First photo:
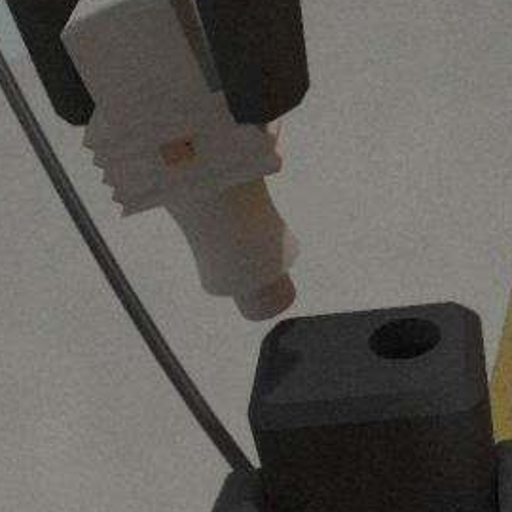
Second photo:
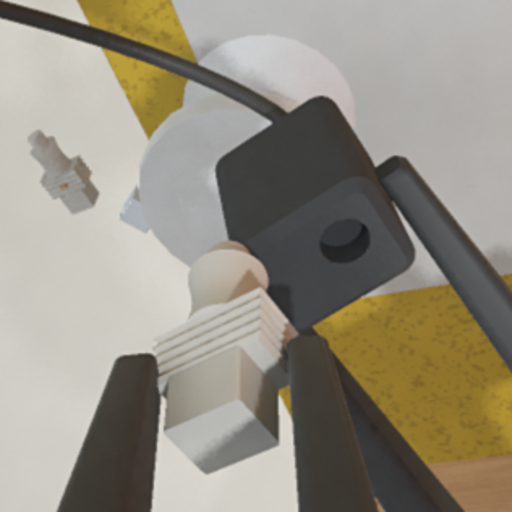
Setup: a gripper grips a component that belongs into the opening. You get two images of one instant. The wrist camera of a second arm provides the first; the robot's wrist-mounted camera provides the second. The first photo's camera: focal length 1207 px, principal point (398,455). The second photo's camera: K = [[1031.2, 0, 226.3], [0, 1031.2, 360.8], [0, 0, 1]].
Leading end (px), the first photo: (269,303)
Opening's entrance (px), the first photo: (404,337)
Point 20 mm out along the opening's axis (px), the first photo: (383,206)
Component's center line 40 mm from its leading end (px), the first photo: (147,47)
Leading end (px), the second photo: (228,257)
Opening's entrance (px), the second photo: (345,241)
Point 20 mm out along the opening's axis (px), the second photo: (366,297)
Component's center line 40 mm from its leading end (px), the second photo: (222,409)
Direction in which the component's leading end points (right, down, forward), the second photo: [0.03, -0.69, 0.72]
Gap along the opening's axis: 0.9 mm
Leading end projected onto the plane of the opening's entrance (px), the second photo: (228,255)
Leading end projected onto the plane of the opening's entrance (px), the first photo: (270,308)

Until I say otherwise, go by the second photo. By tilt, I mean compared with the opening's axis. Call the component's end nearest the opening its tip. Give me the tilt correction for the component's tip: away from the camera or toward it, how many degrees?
Away from the camera, 6°

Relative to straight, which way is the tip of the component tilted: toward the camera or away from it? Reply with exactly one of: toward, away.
toward

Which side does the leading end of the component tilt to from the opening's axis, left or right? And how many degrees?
Right, 9 deg

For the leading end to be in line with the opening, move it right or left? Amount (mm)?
Right, 22.3 mm
